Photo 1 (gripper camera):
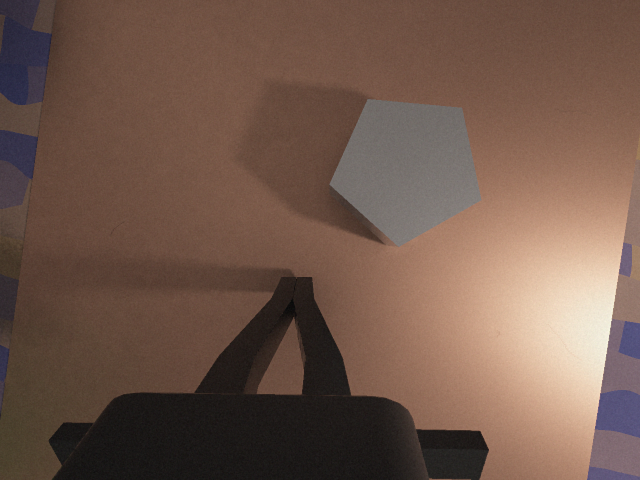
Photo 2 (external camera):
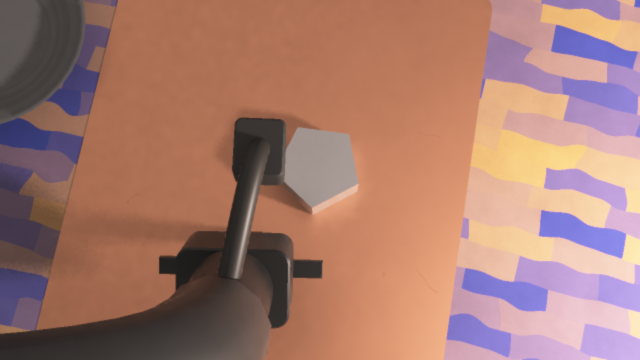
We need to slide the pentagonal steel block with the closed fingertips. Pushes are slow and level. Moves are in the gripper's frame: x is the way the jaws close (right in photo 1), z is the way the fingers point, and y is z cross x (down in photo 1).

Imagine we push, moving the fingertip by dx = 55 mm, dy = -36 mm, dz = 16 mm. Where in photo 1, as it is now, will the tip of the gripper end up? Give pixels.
(401, 212)

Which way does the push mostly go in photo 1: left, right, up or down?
right

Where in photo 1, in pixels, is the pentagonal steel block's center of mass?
(400, 174)

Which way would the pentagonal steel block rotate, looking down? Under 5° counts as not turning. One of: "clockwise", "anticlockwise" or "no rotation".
anticlockwise
